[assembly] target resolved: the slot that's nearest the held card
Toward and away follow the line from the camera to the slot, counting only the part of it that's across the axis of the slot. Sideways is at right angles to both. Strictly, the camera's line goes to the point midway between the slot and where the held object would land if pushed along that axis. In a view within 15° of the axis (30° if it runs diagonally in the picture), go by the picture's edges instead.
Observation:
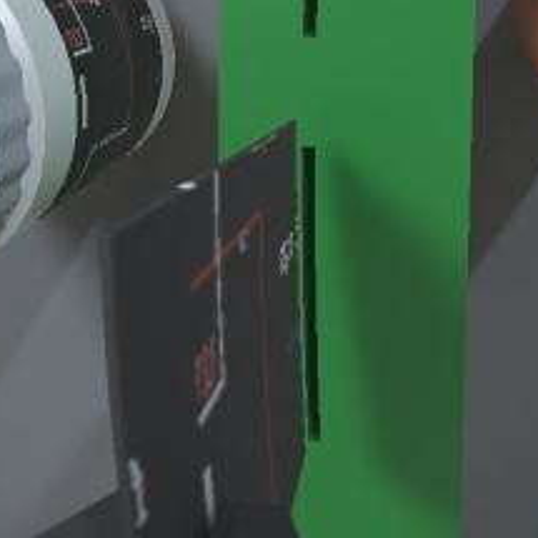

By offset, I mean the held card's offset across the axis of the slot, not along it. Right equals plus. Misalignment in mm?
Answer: -2.6 mm

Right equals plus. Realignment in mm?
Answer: 2.6 mm

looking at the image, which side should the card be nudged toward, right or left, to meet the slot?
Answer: right

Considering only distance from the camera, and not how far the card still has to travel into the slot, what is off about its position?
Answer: It is too close to the camera

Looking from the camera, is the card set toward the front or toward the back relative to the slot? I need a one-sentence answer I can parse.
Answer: It is set toward the front.

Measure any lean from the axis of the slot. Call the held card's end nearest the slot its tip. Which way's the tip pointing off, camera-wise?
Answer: Away from the camera.
